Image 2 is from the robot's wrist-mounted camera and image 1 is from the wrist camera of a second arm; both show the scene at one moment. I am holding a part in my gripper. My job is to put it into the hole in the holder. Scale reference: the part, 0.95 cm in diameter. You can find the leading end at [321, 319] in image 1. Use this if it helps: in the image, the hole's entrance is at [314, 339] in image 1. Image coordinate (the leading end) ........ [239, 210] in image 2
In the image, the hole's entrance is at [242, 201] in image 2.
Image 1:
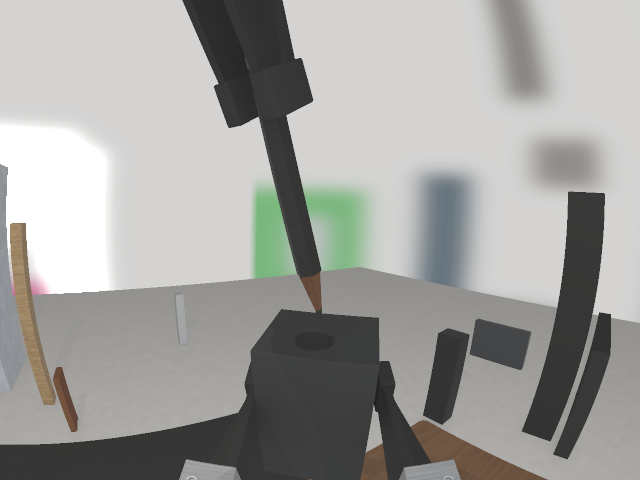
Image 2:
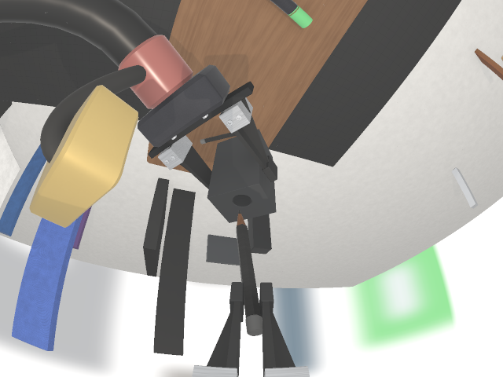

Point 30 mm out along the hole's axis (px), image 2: [240, 231]
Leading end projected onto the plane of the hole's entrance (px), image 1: [320, 339]
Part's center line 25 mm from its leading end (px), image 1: [306, 262]
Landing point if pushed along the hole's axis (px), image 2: [239, 202]
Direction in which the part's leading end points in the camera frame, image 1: [0.21, 0.93, 0.29]
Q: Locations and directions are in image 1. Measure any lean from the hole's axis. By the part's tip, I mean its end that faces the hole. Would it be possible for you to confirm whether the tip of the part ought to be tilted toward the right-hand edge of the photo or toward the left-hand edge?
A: It ought to be tilted toward the left-hand edge.
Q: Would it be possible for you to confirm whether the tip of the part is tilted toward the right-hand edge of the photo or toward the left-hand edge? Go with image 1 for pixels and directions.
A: It is tilted toward the right-hand edge.
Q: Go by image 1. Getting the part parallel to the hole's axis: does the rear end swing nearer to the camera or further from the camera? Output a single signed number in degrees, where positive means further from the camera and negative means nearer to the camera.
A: 7
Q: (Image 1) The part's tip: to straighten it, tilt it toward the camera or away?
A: Toward, by 7°.
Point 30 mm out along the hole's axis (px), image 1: [316, 268]
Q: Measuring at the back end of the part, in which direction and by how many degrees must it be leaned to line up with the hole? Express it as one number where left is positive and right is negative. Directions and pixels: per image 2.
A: +7°
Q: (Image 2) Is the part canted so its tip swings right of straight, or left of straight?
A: Left
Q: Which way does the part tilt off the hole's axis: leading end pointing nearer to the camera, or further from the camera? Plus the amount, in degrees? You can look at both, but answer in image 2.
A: 13° further
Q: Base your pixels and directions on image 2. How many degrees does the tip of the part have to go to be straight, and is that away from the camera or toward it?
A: 13°, toward the camera
